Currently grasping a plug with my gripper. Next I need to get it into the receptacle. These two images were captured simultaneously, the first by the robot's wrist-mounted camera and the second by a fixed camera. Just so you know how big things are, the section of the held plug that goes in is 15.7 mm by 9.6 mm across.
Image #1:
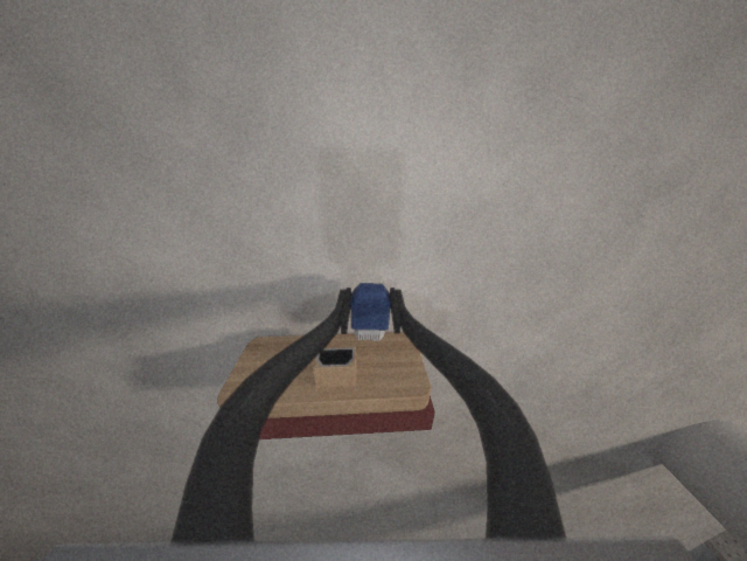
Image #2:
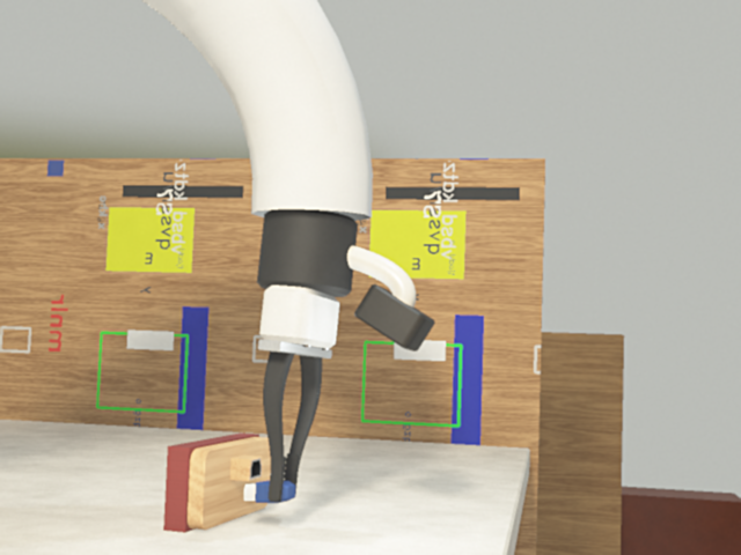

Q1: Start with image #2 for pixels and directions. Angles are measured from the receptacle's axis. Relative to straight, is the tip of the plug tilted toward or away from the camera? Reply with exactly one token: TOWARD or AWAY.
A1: AWAY
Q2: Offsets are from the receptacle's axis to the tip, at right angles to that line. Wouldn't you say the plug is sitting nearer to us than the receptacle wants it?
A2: Yes
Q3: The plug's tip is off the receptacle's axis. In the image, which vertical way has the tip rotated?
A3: Down
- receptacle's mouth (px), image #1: (335, 357)
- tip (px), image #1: (369, 334)
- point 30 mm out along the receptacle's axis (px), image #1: (330, 304)
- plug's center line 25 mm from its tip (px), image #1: (370, 294)
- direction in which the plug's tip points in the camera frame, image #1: [-0.04, 0.83, 0.56]
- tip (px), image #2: (249, 491)
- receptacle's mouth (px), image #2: (255, 468)
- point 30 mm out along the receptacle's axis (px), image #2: (299, 472)
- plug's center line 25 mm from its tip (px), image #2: (286, 492)
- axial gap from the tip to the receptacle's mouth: 3.6 mm
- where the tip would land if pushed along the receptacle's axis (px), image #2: (244, 491)
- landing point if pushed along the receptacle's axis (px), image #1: (369, 339)
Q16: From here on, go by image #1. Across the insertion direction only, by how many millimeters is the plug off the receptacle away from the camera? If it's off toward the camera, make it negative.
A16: +11.3 mm
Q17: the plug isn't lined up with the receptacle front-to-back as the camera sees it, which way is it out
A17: back, away from the camera
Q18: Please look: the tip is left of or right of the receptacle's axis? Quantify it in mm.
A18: right, 17.3 mm
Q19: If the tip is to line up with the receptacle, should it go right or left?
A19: left
